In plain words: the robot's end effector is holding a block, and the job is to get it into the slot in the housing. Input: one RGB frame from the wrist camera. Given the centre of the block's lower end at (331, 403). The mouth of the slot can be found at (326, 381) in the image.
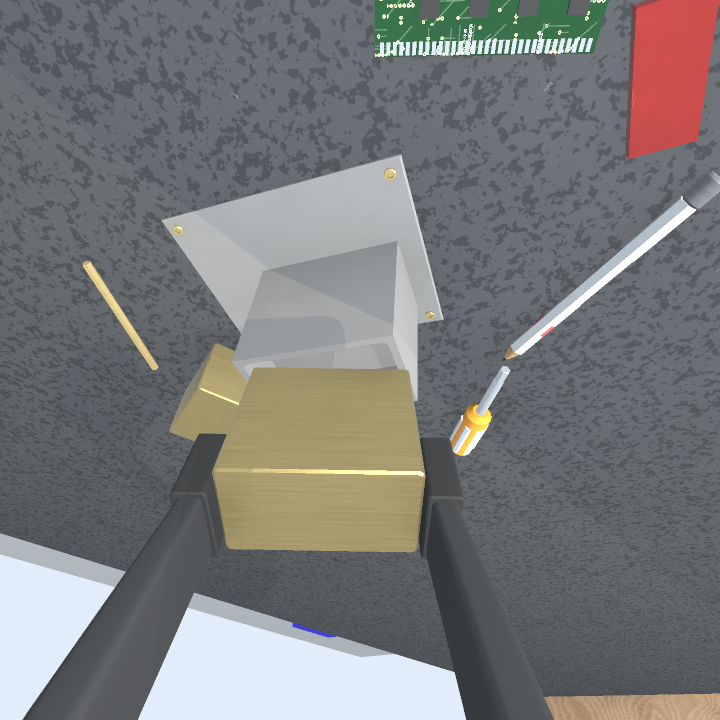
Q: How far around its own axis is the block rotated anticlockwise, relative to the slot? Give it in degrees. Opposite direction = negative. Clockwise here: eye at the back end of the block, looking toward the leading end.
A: -18
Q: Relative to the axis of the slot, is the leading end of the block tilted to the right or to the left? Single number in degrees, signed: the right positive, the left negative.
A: -1
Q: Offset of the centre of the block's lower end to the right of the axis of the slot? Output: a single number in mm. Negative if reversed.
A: +3
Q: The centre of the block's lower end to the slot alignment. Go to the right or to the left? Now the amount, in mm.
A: left, 3 mm
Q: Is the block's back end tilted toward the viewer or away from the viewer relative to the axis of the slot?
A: toward
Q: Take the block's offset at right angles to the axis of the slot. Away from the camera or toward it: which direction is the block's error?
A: Away from the camera.
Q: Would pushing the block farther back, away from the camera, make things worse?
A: Yes
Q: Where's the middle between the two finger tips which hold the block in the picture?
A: (324, 465)
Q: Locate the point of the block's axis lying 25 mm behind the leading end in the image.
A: (327, 447)
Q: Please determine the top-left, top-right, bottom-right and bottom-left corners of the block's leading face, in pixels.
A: (254, 367), (407, 370), (402, 437), (262, 434)
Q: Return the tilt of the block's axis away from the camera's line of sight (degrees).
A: 35°
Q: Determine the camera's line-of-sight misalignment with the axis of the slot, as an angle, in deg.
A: 52°
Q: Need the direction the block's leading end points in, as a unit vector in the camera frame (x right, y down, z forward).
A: [0.01, -0.50, 0.87]
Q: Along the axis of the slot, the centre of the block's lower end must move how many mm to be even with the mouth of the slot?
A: 9 mm
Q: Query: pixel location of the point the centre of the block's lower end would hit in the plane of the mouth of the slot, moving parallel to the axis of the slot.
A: (334, 384)
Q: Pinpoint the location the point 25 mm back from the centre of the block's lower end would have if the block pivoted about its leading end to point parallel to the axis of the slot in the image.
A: (323, 462)
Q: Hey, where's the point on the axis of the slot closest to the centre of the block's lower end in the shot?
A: (323, 401)
